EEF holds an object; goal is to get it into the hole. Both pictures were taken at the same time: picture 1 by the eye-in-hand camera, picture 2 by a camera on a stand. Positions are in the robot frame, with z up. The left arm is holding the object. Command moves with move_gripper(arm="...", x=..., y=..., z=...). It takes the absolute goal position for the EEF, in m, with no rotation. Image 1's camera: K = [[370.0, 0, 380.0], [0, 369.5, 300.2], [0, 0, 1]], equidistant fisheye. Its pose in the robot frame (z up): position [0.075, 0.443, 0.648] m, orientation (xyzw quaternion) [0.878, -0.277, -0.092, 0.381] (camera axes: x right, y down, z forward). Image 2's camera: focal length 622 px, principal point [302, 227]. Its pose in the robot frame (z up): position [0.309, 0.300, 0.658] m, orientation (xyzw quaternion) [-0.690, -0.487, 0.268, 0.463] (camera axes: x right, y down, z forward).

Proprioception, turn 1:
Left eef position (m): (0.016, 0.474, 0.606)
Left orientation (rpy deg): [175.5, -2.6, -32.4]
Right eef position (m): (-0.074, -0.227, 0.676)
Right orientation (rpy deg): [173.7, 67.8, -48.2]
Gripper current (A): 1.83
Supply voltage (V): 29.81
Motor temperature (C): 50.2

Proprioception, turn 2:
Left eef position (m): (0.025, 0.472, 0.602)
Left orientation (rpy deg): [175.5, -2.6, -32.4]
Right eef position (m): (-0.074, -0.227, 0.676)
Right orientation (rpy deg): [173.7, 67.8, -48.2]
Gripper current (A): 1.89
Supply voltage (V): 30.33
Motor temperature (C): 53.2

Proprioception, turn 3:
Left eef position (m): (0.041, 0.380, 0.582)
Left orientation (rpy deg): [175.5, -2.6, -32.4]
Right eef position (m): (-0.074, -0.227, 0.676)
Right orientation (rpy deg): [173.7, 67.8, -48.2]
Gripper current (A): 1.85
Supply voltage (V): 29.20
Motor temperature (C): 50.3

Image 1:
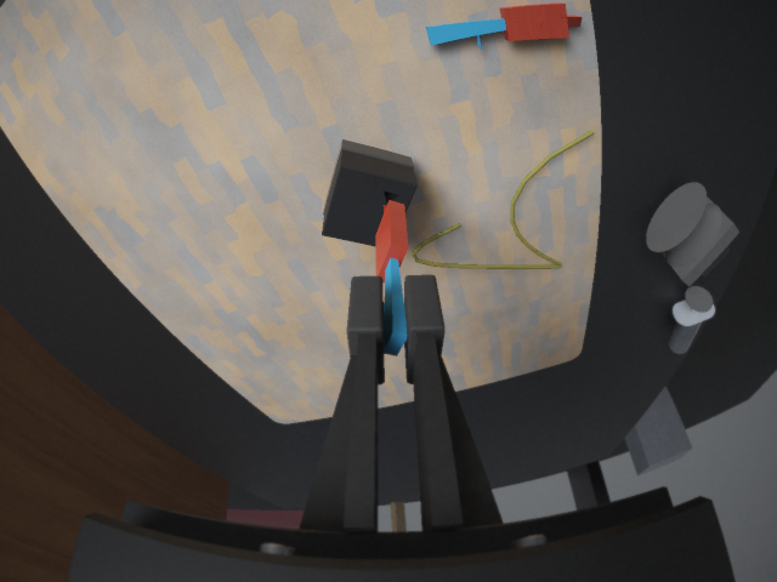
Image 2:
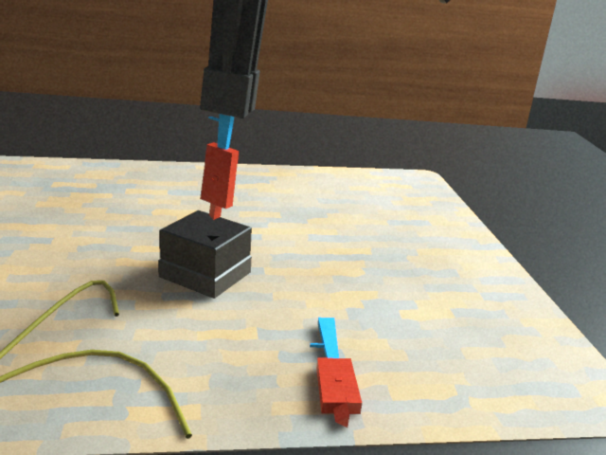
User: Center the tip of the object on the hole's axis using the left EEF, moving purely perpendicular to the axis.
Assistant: move_gripper(arm="left", x=0.042, y=0.379, z=0.582)
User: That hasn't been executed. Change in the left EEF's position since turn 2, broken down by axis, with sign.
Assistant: (0.016, -0.092, -0.020)
